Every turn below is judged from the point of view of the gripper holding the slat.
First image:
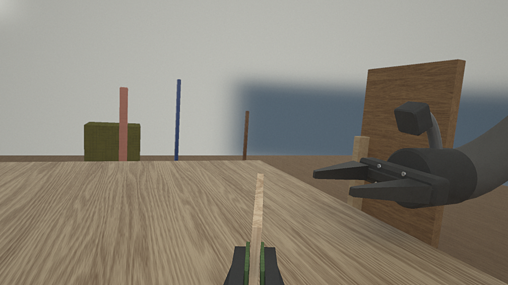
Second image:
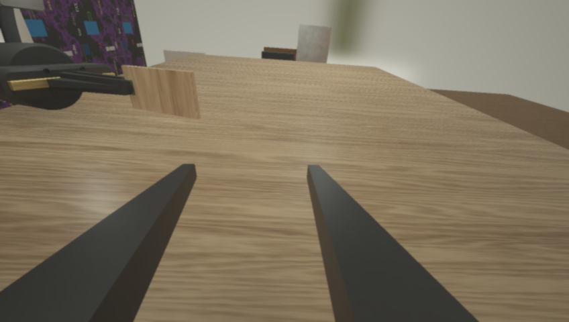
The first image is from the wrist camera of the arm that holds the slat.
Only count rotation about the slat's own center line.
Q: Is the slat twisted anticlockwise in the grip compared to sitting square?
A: No
